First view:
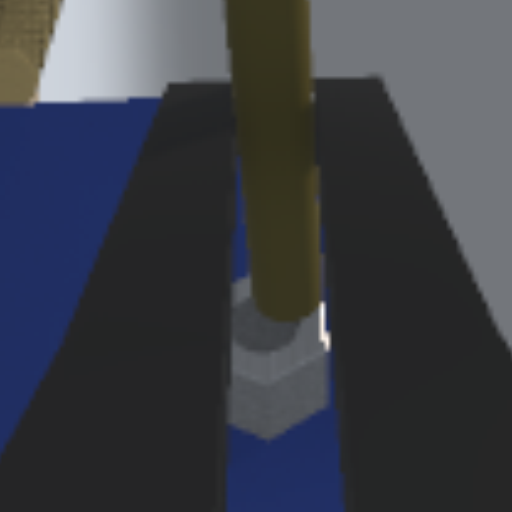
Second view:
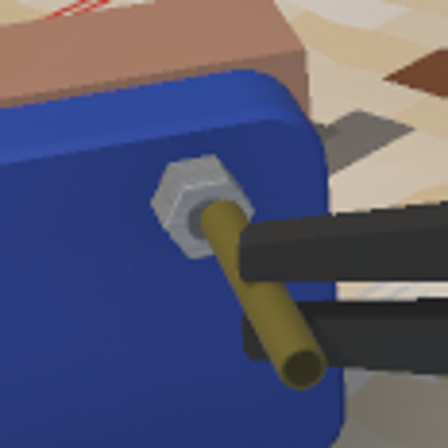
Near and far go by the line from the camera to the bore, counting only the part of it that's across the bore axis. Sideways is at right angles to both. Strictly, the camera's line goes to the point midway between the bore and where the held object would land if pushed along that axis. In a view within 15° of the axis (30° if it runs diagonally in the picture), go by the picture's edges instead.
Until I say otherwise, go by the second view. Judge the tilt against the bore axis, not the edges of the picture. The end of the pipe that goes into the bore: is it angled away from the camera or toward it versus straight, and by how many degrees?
Toward the camera, 2°

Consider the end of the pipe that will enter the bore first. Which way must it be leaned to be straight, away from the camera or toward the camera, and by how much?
Away from the camera, 2°

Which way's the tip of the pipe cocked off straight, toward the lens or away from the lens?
Toward

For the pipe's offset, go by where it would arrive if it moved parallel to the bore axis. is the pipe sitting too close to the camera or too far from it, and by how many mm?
too close to the camera, 2.3 mm

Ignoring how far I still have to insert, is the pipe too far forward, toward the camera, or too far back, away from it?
It's too far forward.

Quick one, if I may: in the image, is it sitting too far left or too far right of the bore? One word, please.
right
